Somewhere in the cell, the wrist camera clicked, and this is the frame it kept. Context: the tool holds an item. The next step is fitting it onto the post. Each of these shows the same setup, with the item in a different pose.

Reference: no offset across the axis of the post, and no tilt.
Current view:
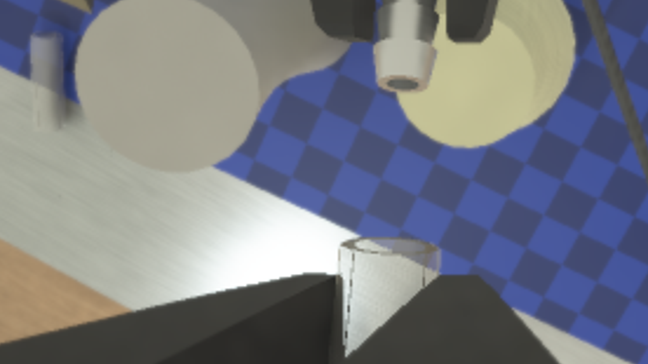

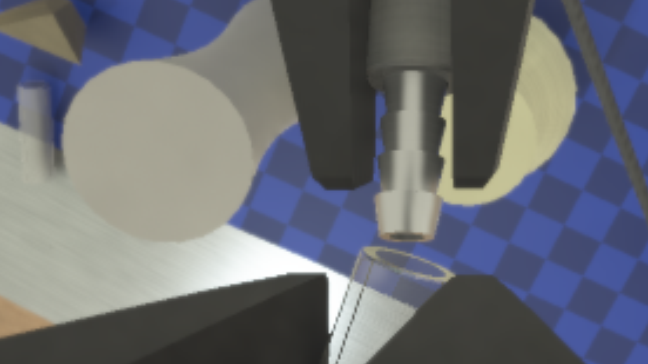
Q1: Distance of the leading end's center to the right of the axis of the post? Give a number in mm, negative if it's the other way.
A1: +1
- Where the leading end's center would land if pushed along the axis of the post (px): (412, 234)

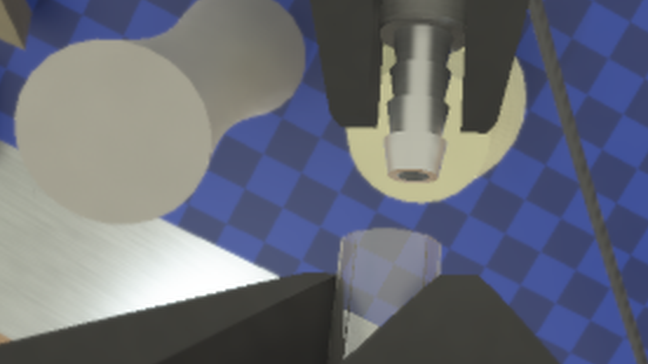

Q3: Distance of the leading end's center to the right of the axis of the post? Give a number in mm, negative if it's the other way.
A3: -2
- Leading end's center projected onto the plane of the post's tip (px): (397, 168)

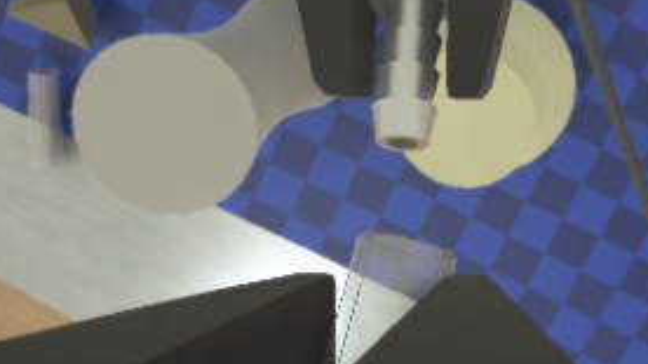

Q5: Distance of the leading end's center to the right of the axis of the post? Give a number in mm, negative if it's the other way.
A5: +2
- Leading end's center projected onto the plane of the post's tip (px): (416, 143)

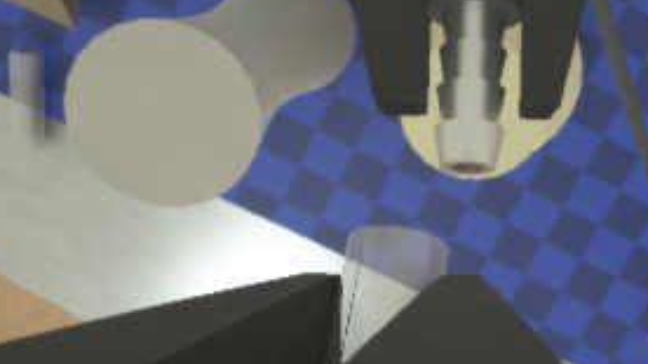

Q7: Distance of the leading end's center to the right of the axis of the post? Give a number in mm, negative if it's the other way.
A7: -8
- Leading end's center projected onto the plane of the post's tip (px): (403, 186)

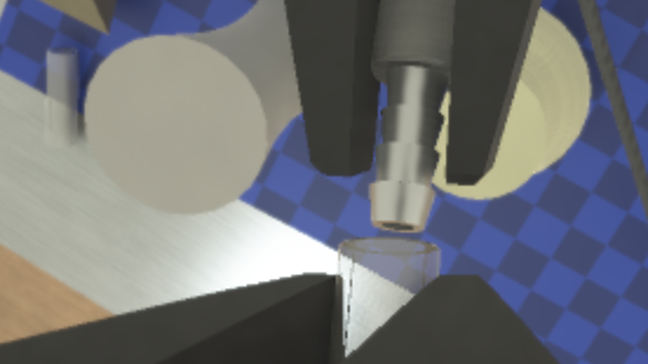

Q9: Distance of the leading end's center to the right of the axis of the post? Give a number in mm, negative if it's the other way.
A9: -1
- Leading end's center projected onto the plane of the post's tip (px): (393, 222)

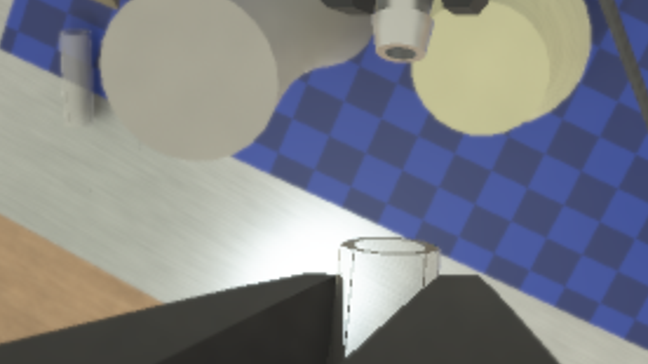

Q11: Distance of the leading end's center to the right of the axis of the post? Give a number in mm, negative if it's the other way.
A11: +1
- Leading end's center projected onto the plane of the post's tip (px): (405, 48)

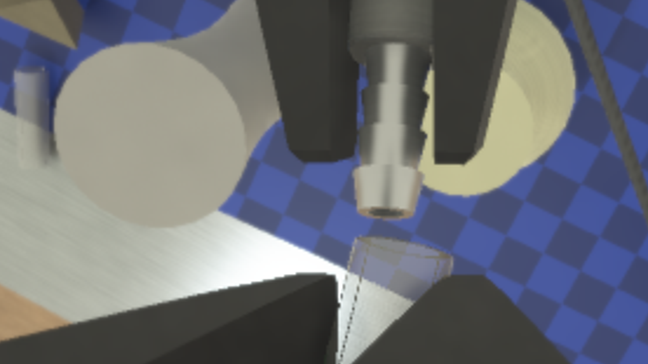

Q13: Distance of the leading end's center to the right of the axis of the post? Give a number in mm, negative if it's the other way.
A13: +3
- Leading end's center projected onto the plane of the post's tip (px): (406, 222)
